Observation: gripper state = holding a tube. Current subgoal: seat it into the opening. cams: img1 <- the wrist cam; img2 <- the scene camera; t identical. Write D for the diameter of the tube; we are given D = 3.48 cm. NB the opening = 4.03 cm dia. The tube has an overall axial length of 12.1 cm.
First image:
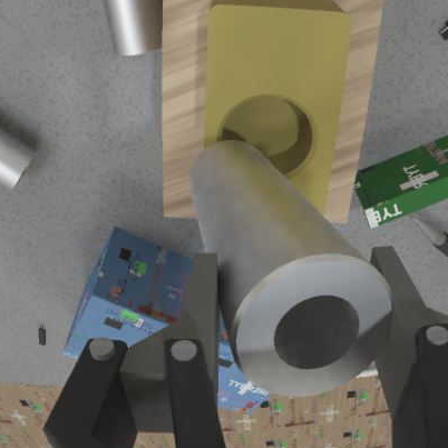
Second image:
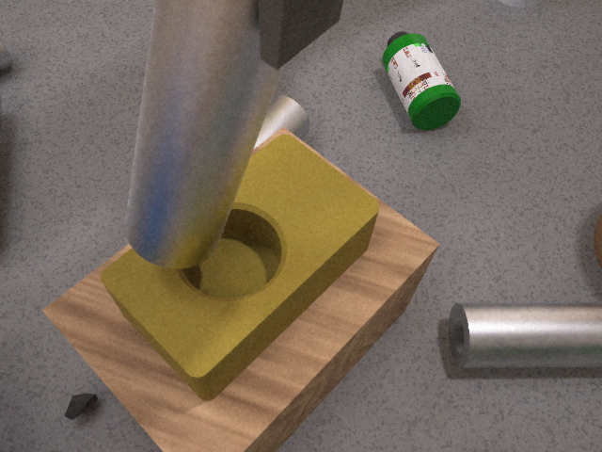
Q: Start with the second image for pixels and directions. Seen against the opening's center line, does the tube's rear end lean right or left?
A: Right
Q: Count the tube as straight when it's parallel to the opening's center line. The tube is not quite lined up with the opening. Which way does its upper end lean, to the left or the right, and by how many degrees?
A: To the right, 18°
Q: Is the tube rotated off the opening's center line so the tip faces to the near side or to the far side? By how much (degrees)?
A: Near side, 1°
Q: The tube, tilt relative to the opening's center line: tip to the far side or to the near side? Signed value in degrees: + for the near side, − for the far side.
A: +1
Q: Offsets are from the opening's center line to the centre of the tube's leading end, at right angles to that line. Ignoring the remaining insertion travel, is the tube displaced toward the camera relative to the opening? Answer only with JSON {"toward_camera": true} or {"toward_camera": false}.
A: {"toward_camera": false}
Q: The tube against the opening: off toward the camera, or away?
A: away
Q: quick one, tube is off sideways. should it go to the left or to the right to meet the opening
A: to the right
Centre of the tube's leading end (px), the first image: (230, 180)
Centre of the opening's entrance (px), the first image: (267, 141)
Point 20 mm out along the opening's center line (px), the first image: (270, 163)
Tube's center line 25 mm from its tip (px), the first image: (239, 197)
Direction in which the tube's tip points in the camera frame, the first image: [-0.15, -0.13, 0.98]
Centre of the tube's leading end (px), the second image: (173, 229)
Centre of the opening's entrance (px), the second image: (230, 248)
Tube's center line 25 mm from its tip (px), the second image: (184, 185)
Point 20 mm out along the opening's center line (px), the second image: (226, 221)
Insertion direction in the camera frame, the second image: [-0.03, 0.52, 0.85]
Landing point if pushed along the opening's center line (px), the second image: (178, 245)
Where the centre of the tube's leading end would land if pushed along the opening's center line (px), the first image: (230, 166)
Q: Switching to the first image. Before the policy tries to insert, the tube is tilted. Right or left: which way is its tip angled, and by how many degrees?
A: Left, 10 degrees
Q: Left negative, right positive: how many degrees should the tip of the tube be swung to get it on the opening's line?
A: 10°
